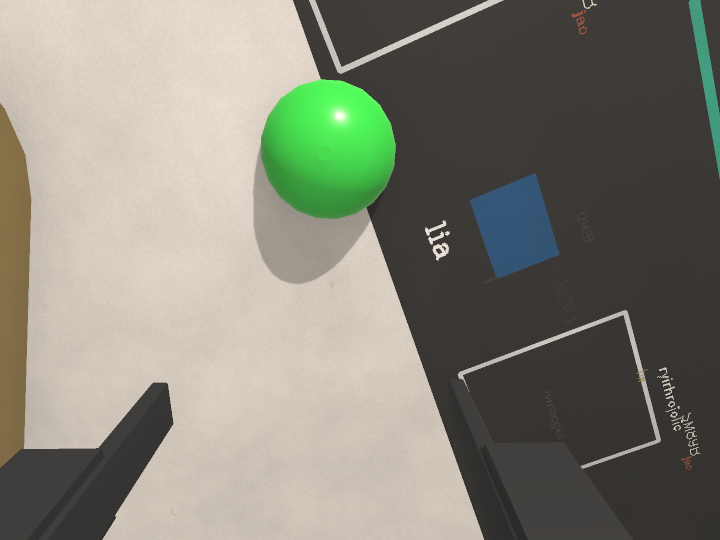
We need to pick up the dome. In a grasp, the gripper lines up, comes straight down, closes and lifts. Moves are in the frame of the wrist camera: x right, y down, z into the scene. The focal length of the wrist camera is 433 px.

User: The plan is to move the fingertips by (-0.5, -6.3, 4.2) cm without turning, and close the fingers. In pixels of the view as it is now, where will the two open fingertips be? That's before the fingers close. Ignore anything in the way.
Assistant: (213, 168) and (407, 168)

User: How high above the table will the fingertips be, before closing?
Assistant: 0.4 cm

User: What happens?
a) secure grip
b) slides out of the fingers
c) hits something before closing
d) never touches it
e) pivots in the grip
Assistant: a
